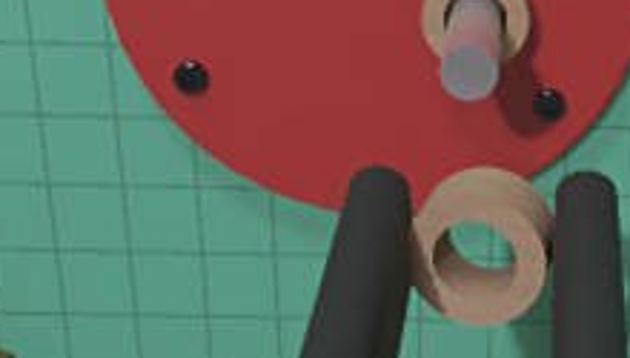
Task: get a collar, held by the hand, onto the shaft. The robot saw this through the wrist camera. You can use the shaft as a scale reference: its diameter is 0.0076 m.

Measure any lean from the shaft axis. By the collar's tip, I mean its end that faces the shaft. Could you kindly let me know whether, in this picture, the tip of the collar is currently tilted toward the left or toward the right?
The tip is tilted toward the right.
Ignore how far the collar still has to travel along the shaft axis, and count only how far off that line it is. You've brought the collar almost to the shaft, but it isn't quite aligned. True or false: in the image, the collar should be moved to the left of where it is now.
True
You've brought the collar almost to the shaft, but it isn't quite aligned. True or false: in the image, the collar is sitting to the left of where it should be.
False
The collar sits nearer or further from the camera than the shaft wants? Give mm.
Further, 9.3 mm.
